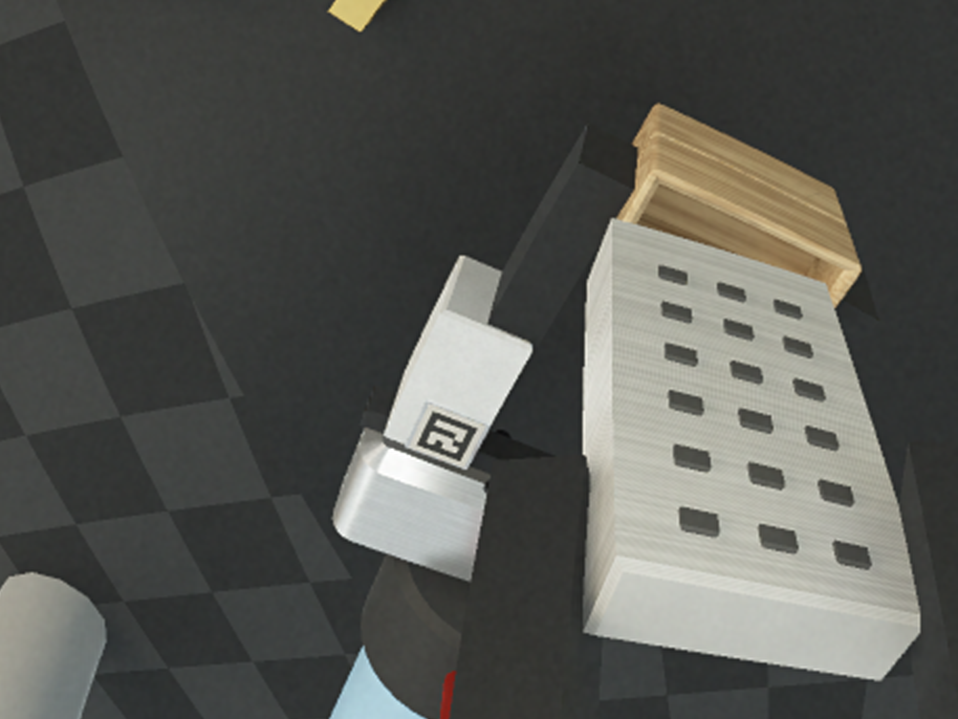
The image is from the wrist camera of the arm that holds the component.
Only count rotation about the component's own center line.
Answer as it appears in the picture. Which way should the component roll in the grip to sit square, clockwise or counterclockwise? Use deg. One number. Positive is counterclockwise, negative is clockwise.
24.6

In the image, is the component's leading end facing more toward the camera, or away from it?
Away

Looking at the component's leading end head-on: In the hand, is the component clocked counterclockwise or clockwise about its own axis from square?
Counterclockwise

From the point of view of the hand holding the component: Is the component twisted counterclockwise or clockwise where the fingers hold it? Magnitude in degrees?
24.6 degrees clockwise

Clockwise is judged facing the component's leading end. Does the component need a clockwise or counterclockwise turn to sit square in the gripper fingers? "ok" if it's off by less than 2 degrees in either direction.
Clockwise
